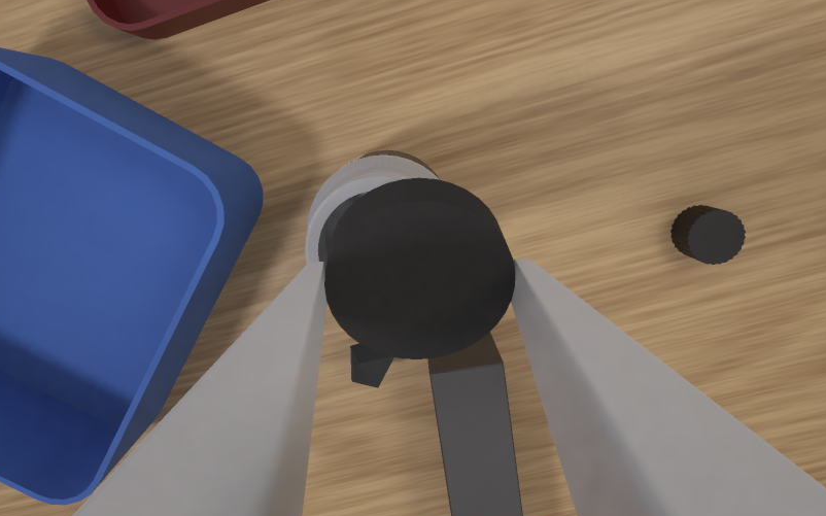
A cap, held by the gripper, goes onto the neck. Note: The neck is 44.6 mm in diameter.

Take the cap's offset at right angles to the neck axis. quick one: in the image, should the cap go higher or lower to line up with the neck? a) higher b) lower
b
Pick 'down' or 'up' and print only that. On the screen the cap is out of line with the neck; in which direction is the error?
up
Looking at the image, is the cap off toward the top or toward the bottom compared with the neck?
It's off toward the top of the image.
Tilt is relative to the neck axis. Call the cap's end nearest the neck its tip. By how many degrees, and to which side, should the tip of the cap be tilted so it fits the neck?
2.5° to the right
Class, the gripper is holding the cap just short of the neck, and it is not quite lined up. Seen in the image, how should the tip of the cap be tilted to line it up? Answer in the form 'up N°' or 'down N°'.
down 18.0°
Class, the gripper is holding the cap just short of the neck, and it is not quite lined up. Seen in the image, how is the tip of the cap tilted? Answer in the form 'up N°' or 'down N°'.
up 18.0°
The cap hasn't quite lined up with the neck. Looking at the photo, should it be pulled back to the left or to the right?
It should be pulled back to the left.
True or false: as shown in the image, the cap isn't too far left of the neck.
True
